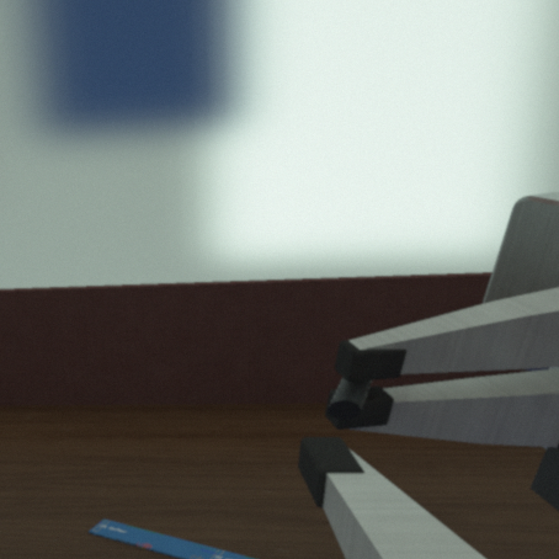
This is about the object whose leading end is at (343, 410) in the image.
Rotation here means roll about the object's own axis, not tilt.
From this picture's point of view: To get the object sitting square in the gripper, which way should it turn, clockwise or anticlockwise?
clockwise

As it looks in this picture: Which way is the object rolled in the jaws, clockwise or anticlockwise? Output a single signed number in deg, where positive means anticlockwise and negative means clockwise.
+22

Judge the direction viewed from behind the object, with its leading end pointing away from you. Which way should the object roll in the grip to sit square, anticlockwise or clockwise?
anticlockwise
